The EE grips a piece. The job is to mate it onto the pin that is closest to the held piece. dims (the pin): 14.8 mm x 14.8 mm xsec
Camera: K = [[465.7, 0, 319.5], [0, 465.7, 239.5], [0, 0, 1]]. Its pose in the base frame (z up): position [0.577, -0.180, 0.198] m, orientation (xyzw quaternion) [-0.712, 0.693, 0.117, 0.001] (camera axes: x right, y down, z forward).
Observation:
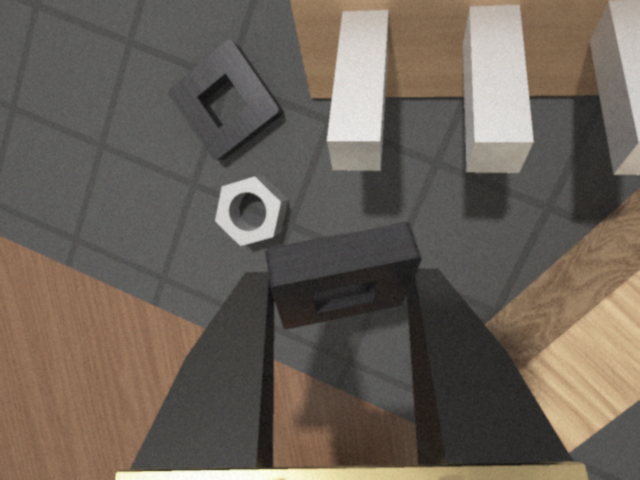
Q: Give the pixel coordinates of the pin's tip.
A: (354, 156)

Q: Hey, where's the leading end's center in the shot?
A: (336, 264)

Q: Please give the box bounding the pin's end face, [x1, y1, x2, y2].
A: [327, 140, 380, 170]

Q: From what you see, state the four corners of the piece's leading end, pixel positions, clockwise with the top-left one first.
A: (263, 248), (411, 220), (392, 276), (278, 299)

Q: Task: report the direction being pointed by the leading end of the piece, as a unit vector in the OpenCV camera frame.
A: [-0.20, -0.88, 0.44]

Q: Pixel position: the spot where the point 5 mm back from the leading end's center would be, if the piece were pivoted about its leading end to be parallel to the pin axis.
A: (335, 281)

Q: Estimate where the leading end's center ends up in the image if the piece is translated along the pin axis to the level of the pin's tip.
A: (347, 156)

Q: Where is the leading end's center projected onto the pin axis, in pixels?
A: (345, 264)

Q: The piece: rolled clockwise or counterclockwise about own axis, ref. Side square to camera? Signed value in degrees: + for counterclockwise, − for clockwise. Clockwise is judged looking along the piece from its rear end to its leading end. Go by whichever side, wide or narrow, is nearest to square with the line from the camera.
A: -6

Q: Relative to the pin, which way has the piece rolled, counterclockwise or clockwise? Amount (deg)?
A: 7° clockwise

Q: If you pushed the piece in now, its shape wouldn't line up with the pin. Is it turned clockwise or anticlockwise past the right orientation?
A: It's turned clockwise past it.

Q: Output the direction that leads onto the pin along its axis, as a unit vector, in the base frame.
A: [0.83, 0.00, -0.56]

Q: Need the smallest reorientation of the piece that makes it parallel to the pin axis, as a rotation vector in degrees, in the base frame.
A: [-10, 0, -15]

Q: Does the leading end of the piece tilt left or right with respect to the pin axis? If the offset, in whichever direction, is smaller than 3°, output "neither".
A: Left

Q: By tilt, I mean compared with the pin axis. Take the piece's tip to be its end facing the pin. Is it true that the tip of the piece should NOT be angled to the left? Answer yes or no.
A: yes

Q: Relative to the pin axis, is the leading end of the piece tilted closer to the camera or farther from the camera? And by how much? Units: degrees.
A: 2° farther

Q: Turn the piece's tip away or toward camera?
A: toward

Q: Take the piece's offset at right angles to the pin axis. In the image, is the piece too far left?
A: Yes

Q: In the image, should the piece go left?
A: No

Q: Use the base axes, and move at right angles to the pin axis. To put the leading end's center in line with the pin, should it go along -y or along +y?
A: -y

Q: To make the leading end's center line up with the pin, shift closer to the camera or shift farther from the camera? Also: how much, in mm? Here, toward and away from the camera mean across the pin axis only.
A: 0.5 mm closer

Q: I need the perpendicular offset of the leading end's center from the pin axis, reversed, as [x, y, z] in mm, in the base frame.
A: [0.1, -2.3, 0.2]
